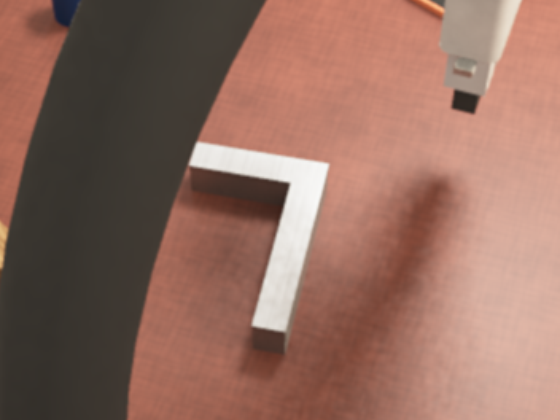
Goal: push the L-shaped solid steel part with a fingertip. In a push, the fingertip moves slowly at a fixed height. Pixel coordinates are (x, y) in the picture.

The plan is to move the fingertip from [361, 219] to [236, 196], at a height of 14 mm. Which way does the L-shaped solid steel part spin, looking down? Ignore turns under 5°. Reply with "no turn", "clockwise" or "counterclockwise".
counterclockwise
